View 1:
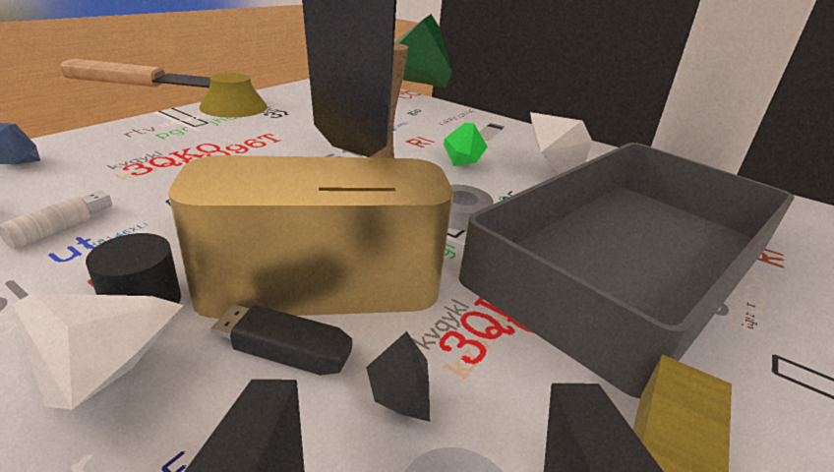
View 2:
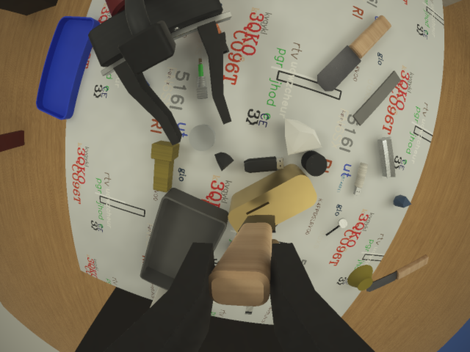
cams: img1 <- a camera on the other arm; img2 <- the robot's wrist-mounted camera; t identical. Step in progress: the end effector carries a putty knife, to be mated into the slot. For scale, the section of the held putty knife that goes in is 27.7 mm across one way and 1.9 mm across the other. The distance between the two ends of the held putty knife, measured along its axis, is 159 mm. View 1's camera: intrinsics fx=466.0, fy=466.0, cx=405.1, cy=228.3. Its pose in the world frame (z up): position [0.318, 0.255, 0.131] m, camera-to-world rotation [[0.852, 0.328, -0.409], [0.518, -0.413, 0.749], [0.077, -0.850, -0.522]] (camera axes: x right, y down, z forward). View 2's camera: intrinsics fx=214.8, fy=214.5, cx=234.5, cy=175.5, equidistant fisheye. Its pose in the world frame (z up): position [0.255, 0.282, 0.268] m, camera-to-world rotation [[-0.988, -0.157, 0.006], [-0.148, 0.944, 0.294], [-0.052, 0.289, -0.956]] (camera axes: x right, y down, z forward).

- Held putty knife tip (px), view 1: [351, 151]
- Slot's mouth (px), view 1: [357, 189]
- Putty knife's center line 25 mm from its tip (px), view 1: [349, 92]
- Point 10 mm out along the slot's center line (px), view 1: [358, 164]
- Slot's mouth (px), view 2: [257, 208]
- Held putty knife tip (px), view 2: [261, 215]
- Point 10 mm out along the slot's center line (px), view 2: [258, 212]
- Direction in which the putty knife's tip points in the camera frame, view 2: [0.17, 0.01, 0.98]
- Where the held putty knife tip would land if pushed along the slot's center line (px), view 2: [260, 209]
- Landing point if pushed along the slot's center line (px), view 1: [350, 185]

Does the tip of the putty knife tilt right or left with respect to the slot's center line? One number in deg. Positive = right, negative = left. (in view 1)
1

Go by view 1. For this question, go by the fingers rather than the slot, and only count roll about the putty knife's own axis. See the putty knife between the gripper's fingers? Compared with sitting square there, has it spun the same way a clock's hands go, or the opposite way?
It has spun the opposite way to a clock's hands, by 2°.

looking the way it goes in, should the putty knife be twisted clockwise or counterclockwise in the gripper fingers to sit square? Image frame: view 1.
clockwise

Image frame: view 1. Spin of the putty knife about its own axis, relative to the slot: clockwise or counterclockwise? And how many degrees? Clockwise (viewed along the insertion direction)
27 degrees clockwise

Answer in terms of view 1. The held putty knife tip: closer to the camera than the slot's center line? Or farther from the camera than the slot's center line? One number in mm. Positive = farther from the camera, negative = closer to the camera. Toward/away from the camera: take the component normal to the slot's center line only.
3.2

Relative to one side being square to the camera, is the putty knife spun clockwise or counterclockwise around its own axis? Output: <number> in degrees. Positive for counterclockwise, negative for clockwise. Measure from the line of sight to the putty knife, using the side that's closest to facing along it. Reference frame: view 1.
-25

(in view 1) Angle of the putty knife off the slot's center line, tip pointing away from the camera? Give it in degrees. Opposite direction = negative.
18

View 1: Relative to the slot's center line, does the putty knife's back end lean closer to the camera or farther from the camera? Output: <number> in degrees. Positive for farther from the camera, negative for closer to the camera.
-18

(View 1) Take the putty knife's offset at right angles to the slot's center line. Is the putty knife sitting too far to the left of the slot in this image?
Yes

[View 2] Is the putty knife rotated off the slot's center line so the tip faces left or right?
Right
